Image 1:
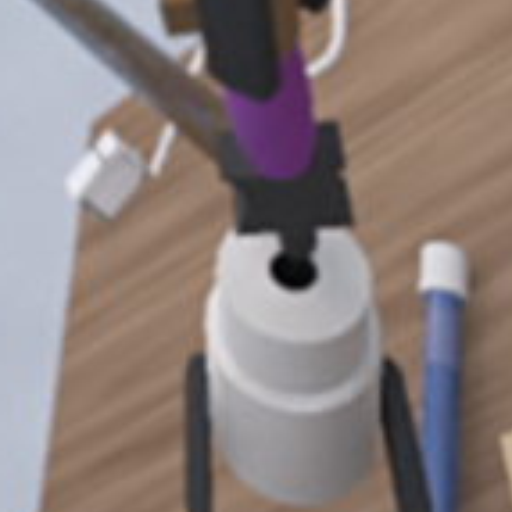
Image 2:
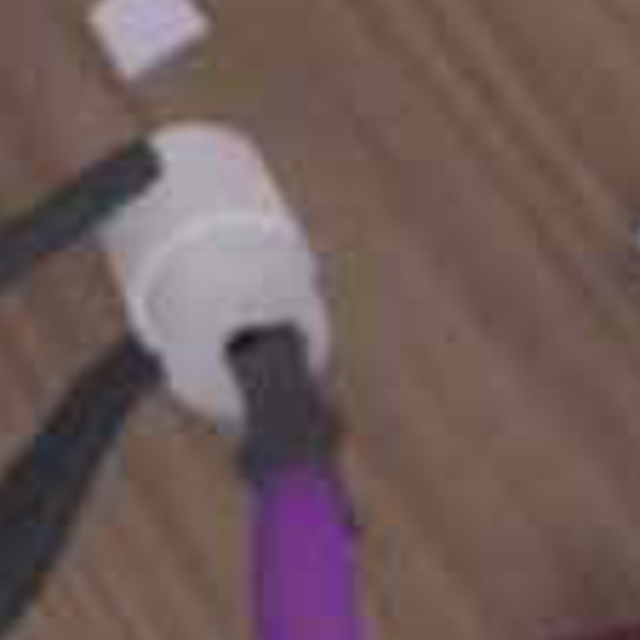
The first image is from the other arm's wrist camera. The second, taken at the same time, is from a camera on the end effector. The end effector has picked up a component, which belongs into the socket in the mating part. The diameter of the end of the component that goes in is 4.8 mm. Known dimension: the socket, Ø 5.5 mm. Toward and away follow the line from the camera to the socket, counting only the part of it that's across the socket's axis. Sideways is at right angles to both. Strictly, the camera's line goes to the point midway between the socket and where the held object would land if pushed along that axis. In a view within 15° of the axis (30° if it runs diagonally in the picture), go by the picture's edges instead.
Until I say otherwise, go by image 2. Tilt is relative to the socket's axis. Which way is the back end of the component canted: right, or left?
It's canted left.
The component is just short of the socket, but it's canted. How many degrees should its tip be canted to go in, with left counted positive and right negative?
+16°
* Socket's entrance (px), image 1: [292, 270]
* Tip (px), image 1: [298, 240]
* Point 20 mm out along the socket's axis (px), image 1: [293, 132]
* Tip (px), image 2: [283, 338]
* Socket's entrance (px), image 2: [248, 347]
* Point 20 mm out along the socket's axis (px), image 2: [320, 509]
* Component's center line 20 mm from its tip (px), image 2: [296, 508]
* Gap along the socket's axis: 0.8 mm
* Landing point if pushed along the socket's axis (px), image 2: [281, 333]
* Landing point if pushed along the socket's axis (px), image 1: [298, 244]
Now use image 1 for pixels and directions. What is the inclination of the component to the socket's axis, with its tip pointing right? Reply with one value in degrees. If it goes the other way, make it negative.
6
